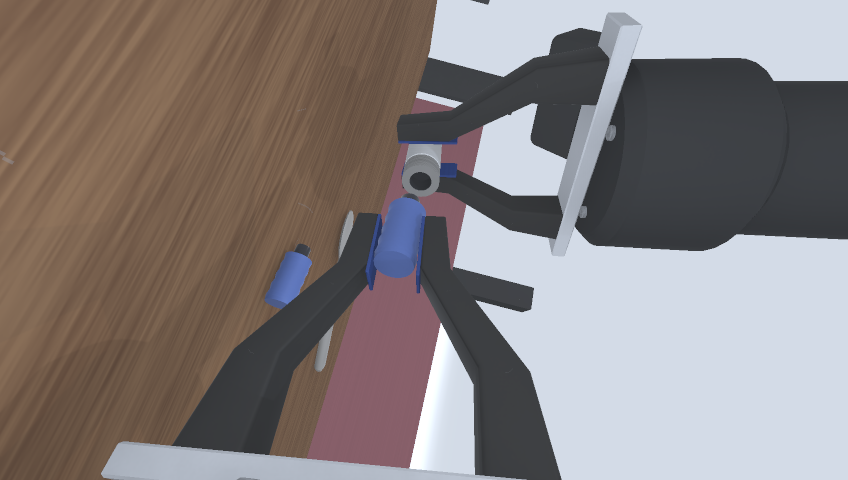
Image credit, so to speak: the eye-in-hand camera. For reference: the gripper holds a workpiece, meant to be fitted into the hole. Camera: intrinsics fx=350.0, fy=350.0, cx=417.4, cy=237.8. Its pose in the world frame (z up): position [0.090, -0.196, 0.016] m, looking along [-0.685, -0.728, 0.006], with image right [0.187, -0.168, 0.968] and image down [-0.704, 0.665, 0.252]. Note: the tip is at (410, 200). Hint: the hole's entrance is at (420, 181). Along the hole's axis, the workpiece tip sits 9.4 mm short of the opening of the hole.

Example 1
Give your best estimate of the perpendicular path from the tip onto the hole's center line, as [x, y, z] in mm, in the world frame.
[2.6, -0.2, 2.5]
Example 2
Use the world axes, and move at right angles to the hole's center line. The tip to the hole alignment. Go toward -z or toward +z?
+z
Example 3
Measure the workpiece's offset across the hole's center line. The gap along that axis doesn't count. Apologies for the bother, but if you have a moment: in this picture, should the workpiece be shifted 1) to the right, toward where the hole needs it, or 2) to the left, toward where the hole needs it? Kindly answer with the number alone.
1
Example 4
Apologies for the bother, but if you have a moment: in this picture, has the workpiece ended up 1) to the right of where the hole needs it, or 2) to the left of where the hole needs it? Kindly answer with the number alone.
2
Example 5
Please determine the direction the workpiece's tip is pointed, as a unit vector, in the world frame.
[0.04, -1.00, -0.03]
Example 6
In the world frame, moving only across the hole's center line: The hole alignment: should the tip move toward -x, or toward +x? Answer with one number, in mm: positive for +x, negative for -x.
2.6
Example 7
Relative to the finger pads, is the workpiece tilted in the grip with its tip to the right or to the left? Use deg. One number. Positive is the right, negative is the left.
4
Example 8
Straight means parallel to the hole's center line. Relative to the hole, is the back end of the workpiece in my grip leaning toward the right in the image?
No
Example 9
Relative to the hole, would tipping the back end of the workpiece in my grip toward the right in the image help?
Yes
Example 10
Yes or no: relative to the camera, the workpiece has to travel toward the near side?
Yes
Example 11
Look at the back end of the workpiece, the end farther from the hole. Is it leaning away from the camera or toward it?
Away
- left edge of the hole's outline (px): (409, 179)
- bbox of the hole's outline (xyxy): [409, 172, 431, 190]
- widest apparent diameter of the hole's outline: 21 px
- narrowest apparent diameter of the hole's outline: 18 px
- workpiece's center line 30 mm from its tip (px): (394, 262)
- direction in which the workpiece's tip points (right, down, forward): [0.15, -0.70, 0.70]
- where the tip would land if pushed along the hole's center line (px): (412, 185)
